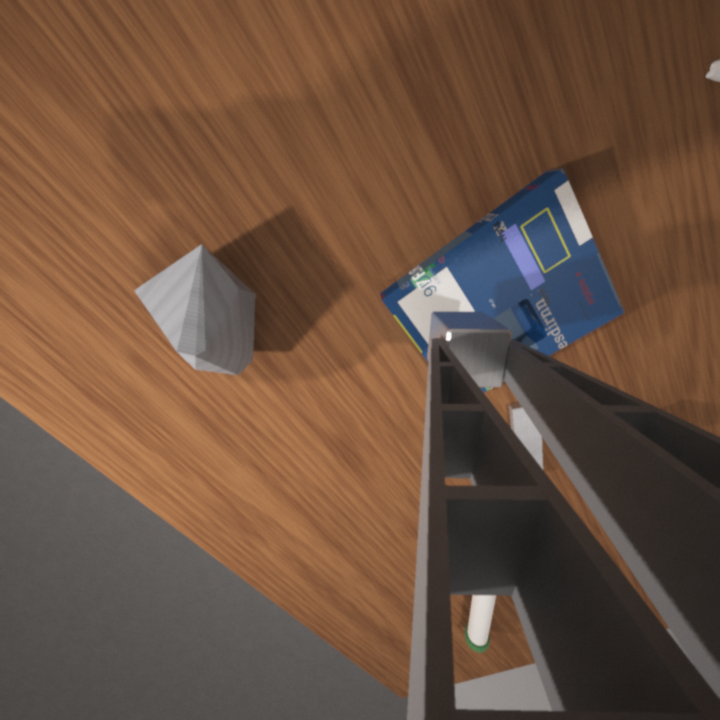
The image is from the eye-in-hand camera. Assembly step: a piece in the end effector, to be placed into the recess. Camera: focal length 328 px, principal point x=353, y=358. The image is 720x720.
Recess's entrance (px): x=514, y=331
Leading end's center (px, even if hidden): x=454, y=336
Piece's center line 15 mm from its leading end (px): x=464, y=347
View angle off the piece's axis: 24°
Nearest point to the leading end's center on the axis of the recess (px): x=530, y=345
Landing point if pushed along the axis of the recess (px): x=445, y=322

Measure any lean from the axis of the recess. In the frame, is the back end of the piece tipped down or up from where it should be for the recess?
up

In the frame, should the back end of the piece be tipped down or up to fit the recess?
down

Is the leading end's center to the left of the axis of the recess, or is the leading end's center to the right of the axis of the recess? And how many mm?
35.8 mm left

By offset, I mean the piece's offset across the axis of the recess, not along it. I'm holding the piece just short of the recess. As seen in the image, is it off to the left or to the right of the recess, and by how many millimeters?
To the left, 35.8 mm

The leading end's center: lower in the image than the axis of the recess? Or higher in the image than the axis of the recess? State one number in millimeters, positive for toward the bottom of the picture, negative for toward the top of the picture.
-4.3

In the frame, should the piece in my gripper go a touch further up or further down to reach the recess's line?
down
